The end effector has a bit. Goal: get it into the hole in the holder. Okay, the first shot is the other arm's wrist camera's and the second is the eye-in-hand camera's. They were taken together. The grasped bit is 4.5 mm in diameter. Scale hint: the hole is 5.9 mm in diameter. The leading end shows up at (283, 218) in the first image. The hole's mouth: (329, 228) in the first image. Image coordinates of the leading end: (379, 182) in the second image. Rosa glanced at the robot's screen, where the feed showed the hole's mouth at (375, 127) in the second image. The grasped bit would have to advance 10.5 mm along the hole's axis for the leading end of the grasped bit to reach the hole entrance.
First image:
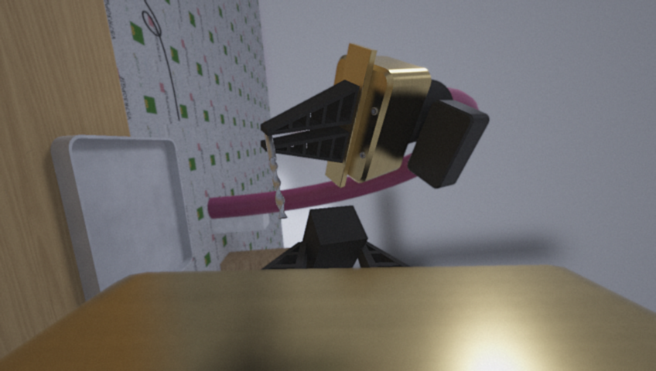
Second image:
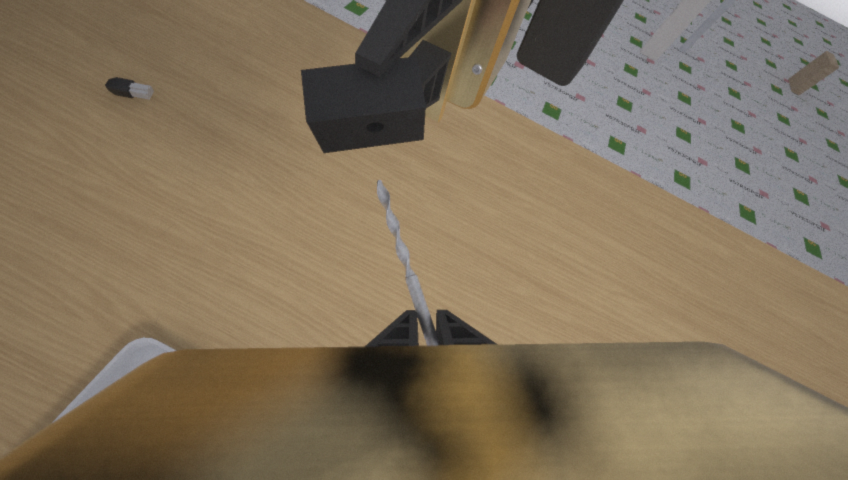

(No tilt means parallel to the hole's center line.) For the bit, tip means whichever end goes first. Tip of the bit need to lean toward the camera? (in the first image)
Yes
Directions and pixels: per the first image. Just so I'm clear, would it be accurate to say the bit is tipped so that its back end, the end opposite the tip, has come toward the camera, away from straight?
Yes
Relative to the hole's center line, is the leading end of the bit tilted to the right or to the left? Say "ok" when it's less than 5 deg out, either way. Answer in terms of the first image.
ok
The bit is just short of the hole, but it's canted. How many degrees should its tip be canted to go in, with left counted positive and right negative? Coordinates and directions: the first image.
-3°
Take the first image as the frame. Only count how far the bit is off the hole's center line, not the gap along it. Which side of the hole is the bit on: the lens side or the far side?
the lens side
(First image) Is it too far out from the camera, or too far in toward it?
Too far in toward the camera, 4.4 mm.
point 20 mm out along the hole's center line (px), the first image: (319, 198)
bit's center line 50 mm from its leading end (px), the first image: (269, 144)
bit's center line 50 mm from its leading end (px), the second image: (421, 309)
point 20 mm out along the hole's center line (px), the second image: (383, 184)
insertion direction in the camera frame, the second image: [-0.16, -0.96, 0.21]
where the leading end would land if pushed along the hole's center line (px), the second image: (375, 156)
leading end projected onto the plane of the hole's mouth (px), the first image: (287, 235)
